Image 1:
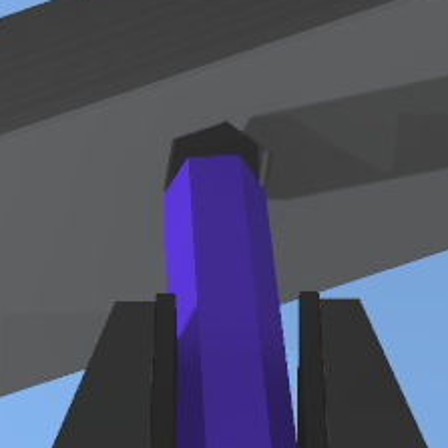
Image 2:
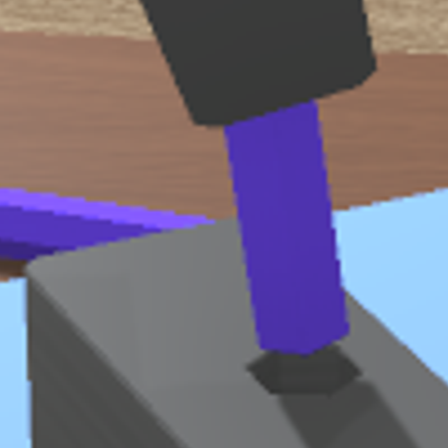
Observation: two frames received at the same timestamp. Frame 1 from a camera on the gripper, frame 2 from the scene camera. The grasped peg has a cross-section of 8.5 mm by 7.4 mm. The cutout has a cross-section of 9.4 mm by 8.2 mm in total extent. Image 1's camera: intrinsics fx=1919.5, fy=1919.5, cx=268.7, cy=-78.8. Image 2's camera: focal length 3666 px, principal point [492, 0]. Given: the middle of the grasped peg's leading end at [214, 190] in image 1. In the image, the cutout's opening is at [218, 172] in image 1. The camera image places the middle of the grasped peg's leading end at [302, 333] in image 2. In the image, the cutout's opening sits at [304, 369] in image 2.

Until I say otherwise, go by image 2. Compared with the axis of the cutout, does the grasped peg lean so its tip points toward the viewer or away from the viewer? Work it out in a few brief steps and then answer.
Tip at [302, 333]
10 mm back along its center line: [286, 226]
If it were straight, that would be at [302, 221]
The difference has a component of 3.2 px toward the viewer
At about 5.43 px/mm, that's 3.2 / 5.43 = 0.6 mm
Its back end leans asin(0.6 / 10) = 3° that way, so its tip points away from the viewer
Answer: away
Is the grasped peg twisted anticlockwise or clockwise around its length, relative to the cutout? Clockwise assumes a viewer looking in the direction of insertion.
clockwise
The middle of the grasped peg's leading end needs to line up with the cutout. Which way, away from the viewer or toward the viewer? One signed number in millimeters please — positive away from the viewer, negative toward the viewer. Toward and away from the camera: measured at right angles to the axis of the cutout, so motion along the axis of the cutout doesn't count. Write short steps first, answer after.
Image 2: tip at [302, 333], cutout at [304, 369]
Image 1: tip at [214, 190], cutout at [218, 172]
Let g be the gap along the axis, d the offset away from image 2's camera, and s the offset to the right in image 2
s ≈ -0.2 mm
In image 2 it looks 2.9 mm out along the axis: 0.88 g + 0.47 d = 2.9
In image 1 it looks -0.3 mm across the axis (right is positive): -1.0 d + 0.08 s = -0.3
Solving: g = 3.1 mm, d = 0.3 mm
Answer: -0.3
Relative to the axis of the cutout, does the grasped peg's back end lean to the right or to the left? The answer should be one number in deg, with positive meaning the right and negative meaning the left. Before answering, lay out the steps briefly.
Tip at [302, 333]
10 mm back along its center line: [286, 226]
If it were straight, that would be at [302, 221]
The difference has a component of 15.4 px to the left
At about 12.54 px/mm, that's 15.4 / 12.54 = 1.2 mm
Its back end leans asin(1.2 / 10) = 7° that way, so its tip points to the right
Answer: -7
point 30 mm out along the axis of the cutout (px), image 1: [217, 357]
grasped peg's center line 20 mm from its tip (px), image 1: [226, 339]
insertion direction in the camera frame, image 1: [-0.02, -0.31, 0.95]
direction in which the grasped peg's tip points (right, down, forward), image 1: [-0.07, -0.43, 0.90]
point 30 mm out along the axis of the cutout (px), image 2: [302, 28]
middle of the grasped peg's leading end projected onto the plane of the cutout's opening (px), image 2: [303, 367]
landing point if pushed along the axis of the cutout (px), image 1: [214, 174]
